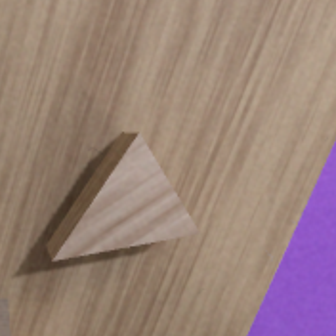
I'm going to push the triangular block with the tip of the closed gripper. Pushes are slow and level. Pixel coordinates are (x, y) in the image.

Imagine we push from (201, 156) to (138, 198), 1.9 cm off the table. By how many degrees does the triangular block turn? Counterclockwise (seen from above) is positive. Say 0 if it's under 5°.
0
